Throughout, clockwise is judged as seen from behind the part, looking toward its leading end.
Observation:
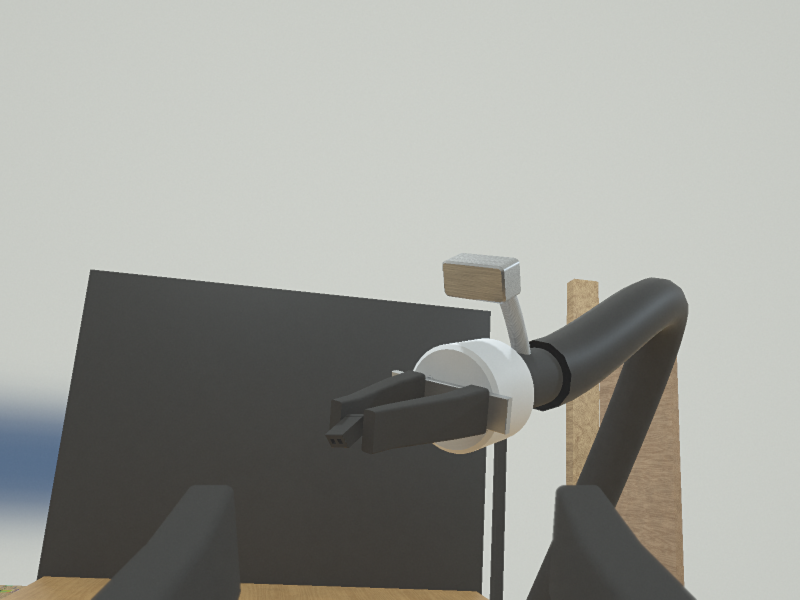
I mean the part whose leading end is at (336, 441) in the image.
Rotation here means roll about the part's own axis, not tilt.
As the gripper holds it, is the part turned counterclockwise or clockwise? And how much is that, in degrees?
clockwise, 16 deg
